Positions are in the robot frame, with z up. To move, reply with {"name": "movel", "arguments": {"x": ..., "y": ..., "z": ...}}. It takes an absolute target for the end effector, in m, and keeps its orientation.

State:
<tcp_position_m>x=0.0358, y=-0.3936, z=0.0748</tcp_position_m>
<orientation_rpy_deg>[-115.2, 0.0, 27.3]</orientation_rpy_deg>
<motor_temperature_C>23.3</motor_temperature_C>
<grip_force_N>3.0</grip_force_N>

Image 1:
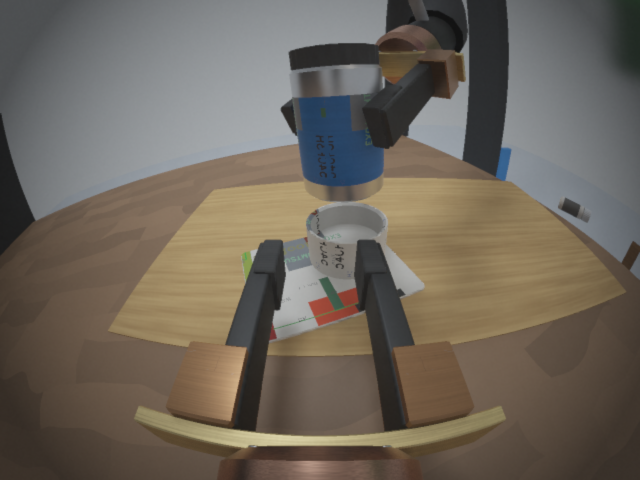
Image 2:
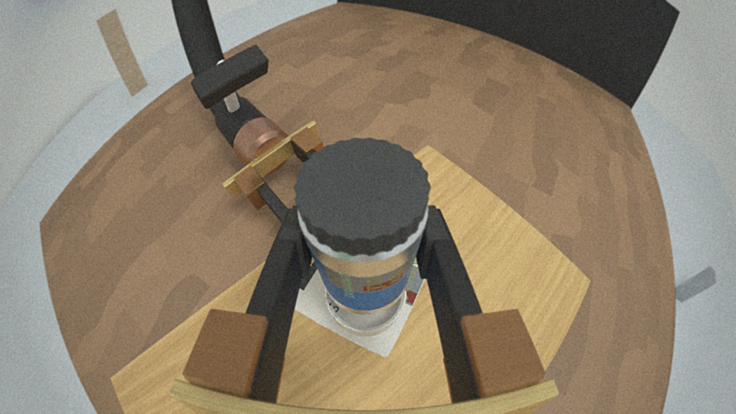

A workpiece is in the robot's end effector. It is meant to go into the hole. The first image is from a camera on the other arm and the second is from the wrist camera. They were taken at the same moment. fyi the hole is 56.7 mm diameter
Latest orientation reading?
[-115.2, 0.0, 27.3]
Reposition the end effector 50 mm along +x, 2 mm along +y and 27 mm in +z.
{"name": "movel", "arguments": {"x": 0.0858, "y": -0.3916, "z": 0.1018}}
